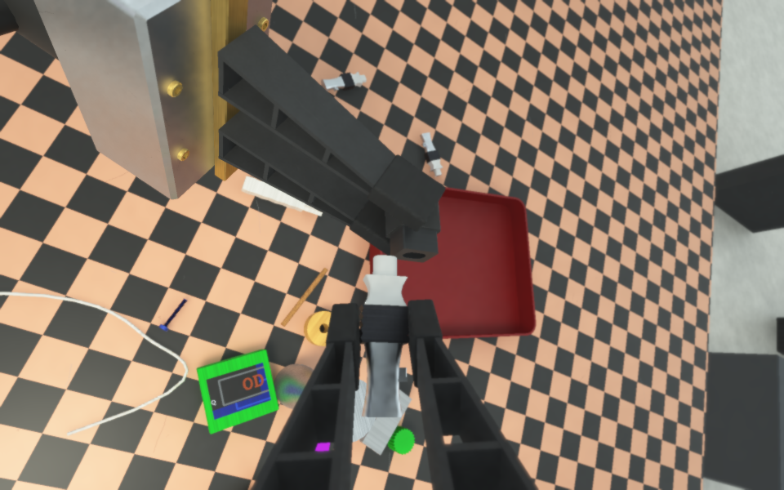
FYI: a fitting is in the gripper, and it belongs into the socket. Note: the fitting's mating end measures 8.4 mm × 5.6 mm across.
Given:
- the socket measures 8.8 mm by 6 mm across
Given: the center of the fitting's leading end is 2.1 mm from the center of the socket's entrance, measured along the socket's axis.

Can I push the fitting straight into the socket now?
No. Swing the fitting's back end 3 deg right and 3 deg closer to the camera, pivoting on its tip. Roll it 15 deg clockwise, as seen from its back end. Move the fitting 10.5 mm right and 5.5 mm farther from the camera. Then slide it straight in.
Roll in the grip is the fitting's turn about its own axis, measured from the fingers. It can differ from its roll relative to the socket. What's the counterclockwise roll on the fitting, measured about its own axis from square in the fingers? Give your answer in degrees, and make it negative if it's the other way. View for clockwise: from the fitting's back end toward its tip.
-10
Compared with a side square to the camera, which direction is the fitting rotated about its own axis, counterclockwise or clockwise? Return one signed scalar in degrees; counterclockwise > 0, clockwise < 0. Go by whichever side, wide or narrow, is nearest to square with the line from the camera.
-10
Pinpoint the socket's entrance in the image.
(414, 255)
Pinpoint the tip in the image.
(385, 257)
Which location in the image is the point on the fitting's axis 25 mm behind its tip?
(383, 328)
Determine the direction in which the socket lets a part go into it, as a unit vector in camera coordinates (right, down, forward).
[-0.03, -0.93, 0.36]
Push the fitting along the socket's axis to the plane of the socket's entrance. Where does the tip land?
(385, 251)
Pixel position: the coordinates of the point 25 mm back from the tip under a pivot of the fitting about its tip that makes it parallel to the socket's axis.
(387, 328)
